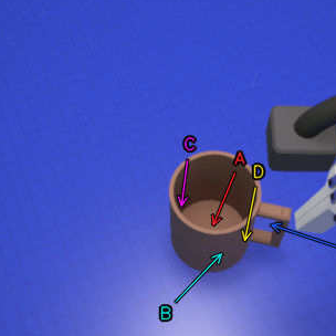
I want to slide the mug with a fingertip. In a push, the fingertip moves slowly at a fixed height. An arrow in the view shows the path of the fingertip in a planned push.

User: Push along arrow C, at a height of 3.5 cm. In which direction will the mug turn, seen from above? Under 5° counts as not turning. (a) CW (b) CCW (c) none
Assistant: b
